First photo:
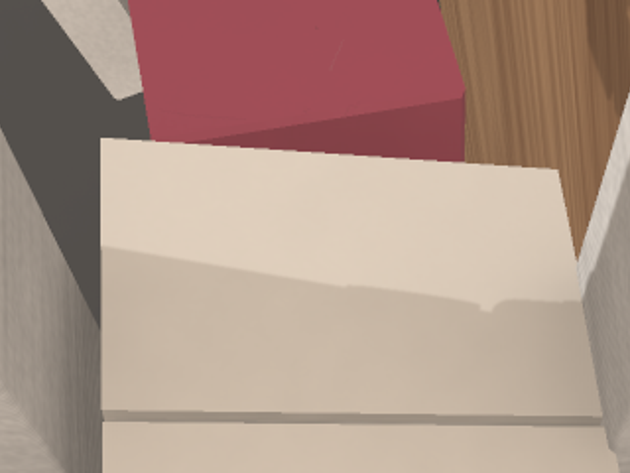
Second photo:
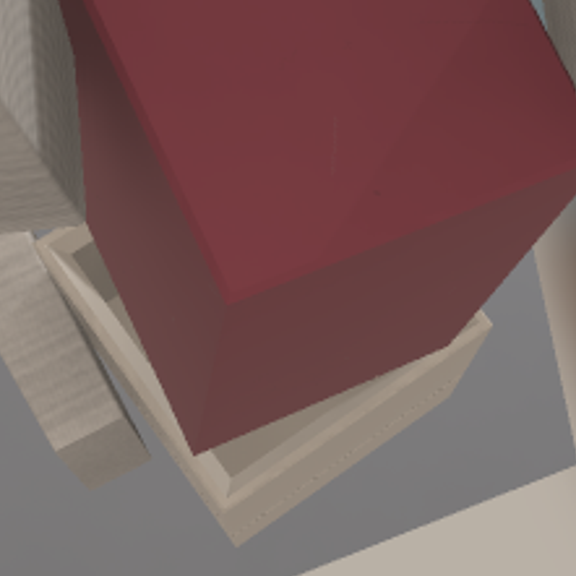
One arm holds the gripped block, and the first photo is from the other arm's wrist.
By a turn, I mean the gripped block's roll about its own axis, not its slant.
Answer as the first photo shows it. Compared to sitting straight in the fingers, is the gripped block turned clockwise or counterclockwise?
Clockwise
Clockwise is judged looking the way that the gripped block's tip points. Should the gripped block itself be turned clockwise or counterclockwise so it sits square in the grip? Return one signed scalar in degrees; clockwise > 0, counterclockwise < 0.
19
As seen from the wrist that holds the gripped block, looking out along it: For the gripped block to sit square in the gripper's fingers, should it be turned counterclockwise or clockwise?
Clockwise
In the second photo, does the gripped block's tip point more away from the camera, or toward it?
Away
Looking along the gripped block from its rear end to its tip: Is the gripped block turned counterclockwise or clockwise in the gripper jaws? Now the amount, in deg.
19° counterclockwise
